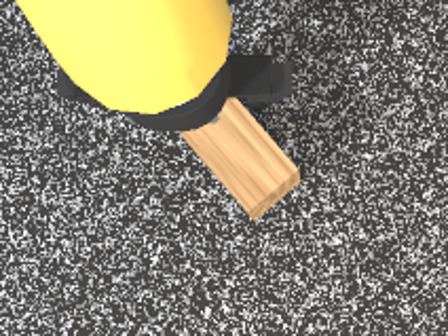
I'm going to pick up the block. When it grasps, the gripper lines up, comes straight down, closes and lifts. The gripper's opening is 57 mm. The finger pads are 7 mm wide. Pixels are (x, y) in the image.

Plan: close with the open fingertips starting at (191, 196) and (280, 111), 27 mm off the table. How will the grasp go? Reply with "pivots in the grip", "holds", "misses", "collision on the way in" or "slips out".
holds
